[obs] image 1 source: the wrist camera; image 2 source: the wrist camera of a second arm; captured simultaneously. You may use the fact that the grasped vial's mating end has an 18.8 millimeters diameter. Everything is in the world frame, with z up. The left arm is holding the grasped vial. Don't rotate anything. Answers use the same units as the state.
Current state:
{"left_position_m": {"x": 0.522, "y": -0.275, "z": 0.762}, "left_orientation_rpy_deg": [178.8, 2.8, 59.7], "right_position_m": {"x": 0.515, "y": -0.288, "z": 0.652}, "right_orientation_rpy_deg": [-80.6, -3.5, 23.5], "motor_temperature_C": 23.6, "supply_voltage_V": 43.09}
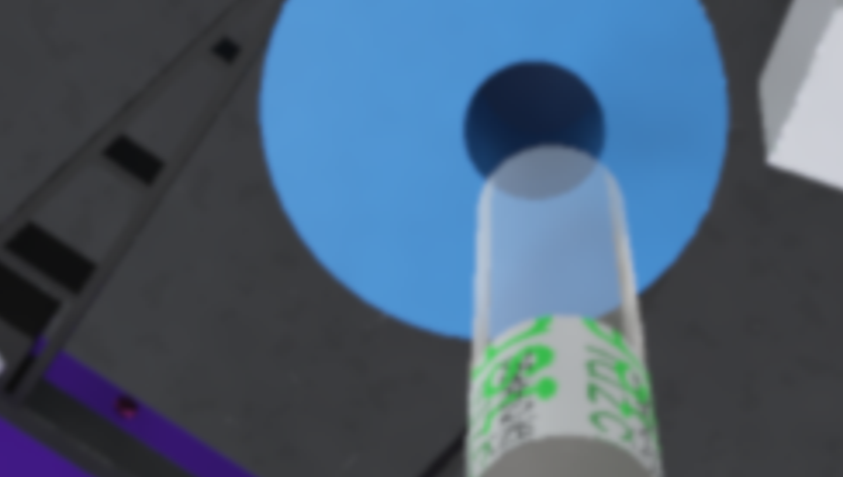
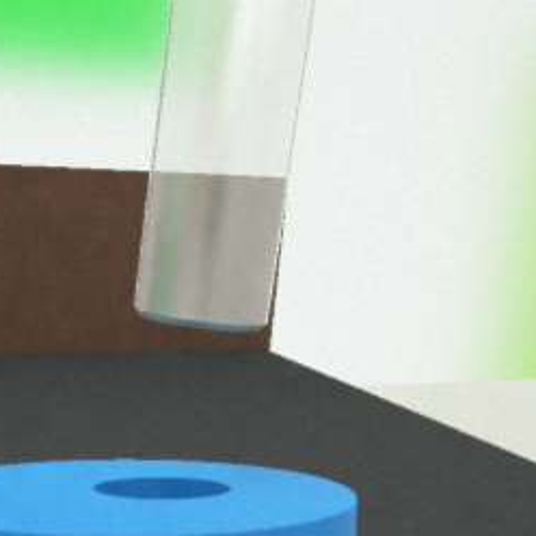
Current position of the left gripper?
{"x": 0.522, "y": -0.275, "z": 0.762}
